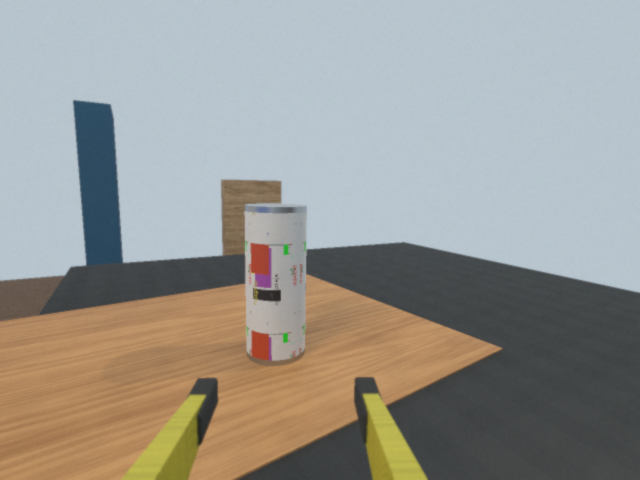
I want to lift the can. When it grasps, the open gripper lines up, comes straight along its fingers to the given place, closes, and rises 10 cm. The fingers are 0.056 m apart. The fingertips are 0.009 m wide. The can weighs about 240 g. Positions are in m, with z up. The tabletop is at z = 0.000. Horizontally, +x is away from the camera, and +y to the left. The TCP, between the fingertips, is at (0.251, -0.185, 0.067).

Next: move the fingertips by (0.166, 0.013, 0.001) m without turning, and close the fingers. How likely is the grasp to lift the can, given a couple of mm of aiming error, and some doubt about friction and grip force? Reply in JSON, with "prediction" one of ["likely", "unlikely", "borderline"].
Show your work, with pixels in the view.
Open fingertips: (257, 281) and (321, 281)
Their height above the table: 0.068 m
Way in: a finger hits the can at (254, 291).
Answer: {"prediction": "unlikely"}

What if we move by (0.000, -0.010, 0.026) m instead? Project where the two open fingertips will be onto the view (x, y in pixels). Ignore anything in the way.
(242, 330) and (381, 330)

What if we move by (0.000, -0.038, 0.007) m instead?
(309, 375) and (444, 374)

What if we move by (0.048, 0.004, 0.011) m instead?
(235, 321) and (338, 321)

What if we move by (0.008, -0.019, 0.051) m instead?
(268, 264) and (402, 266)

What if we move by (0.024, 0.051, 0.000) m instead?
(126, 360) and (244, 359)

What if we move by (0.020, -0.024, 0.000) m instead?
(280, 367) and (399, 366)

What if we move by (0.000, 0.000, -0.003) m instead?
(218, 397) and (353, 396)
